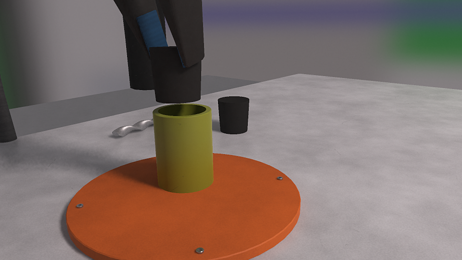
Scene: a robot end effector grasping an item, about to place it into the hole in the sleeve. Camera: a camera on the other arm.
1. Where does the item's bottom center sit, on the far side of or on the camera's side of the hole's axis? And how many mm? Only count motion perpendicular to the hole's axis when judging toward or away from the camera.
Can't tell exactly from this view: somewhere between 4 mm to the camera's side and 8 mm to the far side. A closer look or another angle would help.
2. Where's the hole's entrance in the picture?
[182, 109]
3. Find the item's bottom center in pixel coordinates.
[178, 99]
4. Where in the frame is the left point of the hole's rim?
[157, 110]
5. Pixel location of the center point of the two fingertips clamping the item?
[176, 60]
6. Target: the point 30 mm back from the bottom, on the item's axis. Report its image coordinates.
[175, 53]
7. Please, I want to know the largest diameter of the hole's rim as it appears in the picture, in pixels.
48 px
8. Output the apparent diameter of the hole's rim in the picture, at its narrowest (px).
11 px
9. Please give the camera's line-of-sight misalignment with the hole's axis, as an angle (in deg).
76°
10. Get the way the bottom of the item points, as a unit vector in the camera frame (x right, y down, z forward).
[0.02, 0.97, 0.25]
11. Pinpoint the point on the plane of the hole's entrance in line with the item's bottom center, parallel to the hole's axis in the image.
[179, 110]
